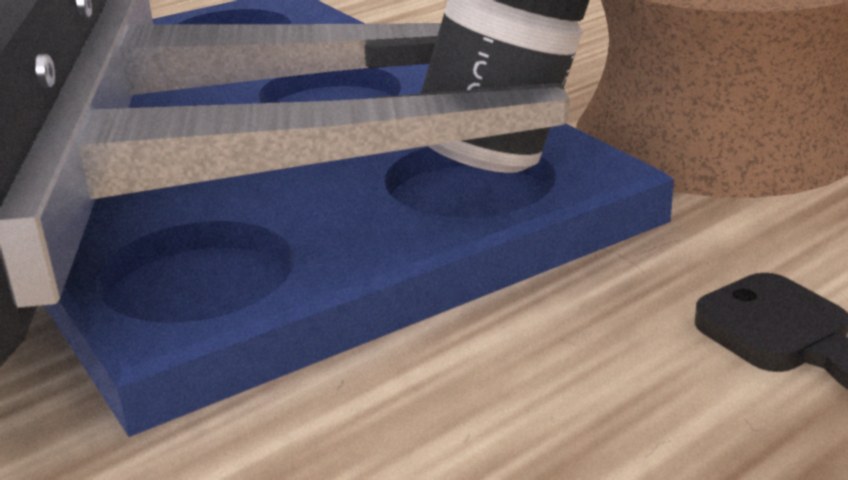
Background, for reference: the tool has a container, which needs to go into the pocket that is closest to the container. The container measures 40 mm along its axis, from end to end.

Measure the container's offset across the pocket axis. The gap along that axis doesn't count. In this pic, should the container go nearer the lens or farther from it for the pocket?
Farther
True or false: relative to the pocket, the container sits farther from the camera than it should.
False
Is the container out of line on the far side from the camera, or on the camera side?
On the camera side, 6.6 mm.
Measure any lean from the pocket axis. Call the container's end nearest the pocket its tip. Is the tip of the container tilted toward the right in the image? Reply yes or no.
no
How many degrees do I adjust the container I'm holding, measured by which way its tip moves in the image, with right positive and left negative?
18°
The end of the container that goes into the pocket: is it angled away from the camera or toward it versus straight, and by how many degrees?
Toward the camera, 9°
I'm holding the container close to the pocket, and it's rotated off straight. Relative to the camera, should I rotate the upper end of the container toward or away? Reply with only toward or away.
toward
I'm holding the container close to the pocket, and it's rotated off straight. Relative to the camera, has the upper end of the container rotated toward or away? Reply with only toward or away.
away
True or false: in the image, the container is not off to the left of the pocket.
True
